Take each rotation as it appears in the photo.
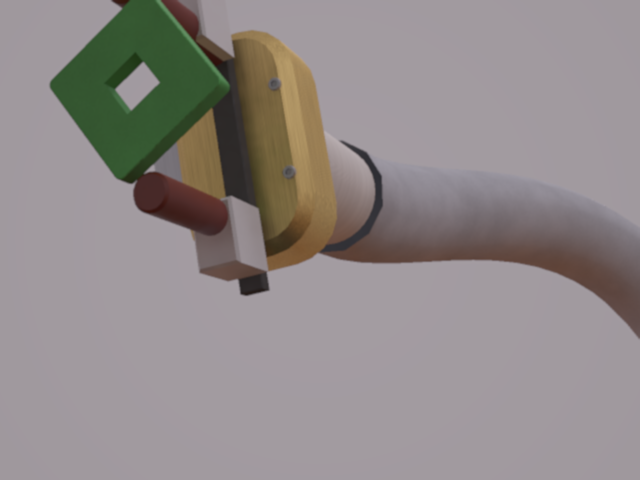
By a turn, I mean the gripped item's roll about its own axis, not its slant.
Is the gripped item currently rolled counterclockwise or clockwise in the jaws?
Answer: counterclockwise
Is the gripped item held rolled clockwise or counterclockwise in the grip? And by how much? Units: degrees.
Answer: 29° counterclockwise
